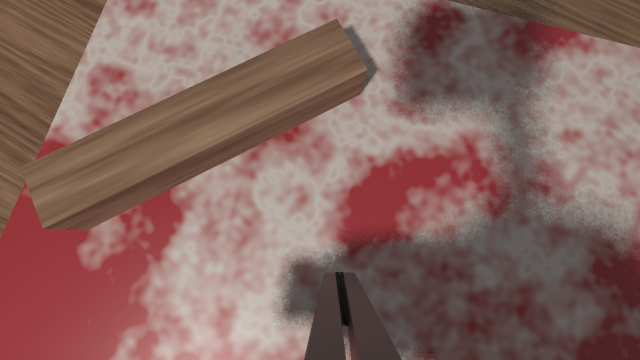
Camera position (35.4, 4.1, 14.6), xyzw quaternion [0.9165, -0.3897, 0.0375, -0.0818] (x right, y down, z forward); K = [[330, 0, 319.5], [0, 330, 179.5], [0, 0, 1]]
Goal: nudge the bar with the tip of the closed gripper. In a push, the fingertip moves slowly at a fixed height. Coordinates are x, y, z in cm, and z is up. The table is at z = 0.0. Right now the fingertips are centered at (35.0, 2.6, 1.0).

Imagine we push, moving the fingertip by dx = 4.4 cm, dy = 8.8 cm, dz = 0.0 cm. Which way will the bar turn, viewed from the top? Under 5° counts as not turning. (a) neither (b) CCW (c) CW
b

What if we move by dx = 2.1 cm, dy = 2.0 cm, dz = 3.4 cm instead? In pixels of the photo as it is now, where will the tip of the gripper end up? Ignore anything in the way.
(345, 191)

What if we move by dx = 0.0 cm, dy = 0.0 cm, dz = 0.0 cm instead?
(339, 275)
